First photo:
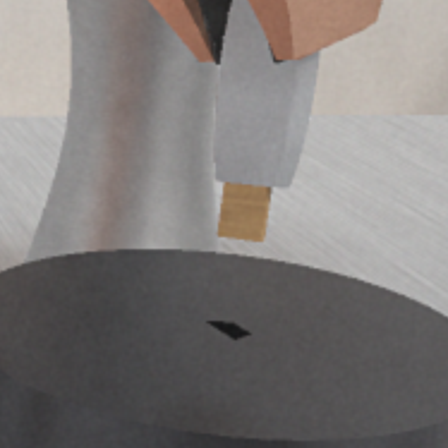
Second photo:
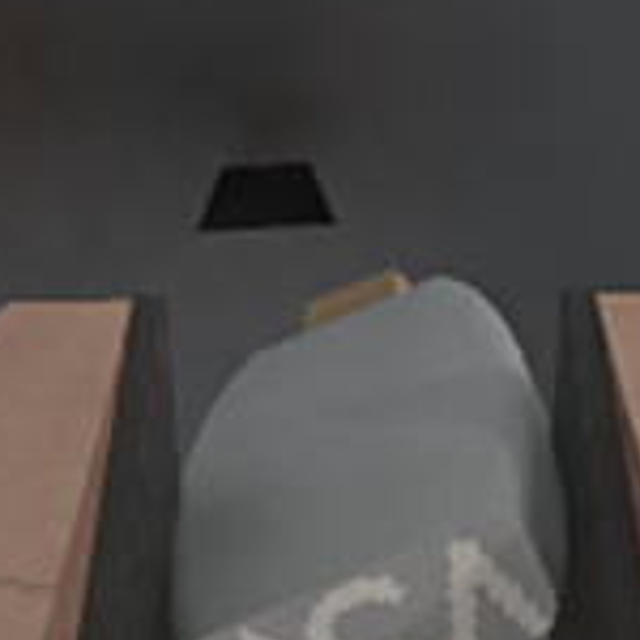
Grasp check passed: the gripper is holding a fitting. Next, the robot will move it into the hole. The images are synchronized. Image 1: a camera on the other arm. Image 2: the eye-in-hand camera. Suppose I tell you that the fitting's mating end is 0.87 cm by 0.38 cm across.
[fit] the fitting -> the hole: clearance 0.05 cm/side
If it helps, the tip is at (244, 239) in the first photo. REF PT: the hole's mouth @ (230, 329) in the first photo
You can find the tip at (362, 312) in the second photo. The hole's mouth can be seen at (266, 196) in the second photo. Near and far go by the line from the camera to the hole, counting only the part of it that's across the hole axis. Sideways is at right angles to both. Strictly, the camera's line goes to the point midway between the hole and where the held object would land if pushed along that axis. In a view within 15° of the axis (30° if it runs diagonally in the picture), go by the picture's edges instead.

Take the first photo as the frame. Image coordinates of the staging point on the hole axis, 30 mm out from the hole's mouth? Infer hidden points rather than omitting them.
(254, 166)
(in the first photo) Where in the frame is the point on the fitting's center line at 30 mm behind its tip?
(268, 61)
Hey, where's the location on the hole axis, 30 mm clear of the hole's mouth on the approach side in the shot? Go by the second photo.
(345, 357)
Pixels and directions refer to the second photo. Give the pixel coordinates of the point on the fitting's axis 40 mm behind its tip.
(368, 567)
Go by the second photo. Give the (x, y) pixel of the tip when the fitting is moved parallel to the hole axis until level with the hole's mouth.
(312, 222)
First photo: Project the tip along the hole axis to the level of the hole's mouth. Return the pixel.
(230, 336)
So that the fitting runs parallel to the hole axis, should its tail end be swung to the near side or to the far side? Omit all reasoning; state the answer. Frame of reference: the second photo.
far side
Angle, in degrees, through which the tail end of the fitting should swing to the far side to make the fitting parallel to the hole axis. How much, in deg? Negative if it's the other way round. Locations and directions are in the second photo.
11
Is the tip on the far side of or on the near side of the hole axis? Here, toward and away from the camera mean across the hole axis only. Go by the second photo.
far side
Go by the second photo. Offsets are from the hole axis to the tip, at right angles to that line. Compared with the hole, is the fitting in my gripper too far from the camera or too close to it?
It's too far from the camera.
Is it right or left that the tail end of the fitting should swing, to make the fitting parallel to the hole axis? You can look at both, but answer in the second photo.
right
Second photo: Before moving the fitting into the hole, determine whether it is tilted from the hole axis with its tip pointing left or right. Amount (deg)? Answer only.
right, 7°
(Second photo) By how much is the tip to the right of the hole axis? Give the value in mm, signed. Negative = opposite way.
2
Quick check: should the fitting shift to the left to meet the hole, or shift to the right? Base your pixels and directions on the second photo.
It should shift to the left.
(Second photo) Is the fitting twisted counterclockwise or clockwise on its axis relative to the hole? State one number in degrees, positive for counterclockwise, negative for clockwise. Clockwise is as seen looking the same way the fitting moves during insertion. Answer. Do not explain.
22
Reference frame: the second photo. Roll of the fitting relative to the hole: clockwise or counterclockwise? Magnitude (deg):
counterclockwise, 22°
